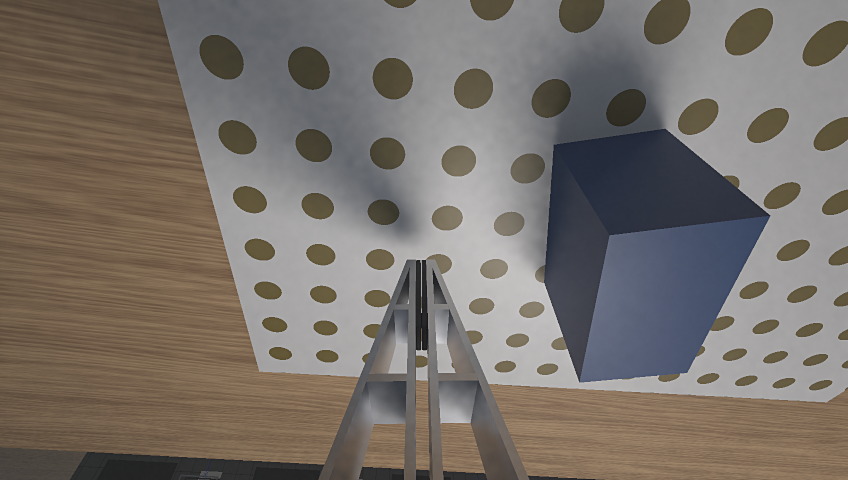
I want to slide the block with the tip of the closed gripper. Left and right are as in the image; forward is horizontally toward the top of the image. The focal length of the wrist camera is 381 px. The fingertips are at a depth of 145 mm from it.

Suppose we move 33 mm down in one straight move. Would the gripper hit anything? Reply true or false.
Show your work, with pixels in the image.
Path of the gripper's tip: (420, 271) to (420, 220)
Height above the table: 14 mm to -18 mm
After 15 mm, a finger hits the table at (424, 257).
Answer: true

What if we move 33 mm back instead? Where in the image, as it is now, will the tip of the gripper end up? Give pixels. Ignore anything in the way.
(421, 325)
